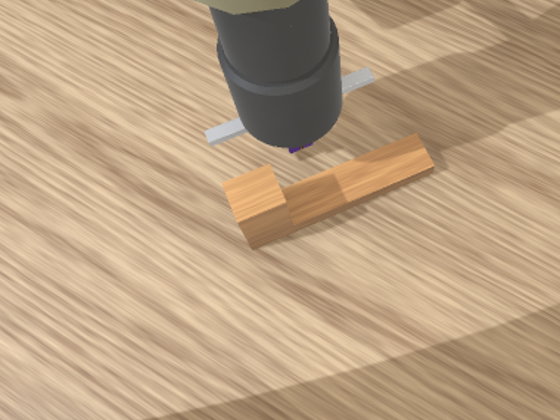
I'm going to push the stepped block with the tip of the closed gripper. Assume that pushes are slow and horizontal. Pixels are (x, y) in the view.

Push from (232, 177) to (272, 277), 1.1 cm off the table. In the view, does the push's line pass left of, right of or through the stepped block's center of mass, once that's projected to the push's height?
Left of it

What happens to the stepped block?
It slides, and turns counterclockwise by about 50° (seen from above).
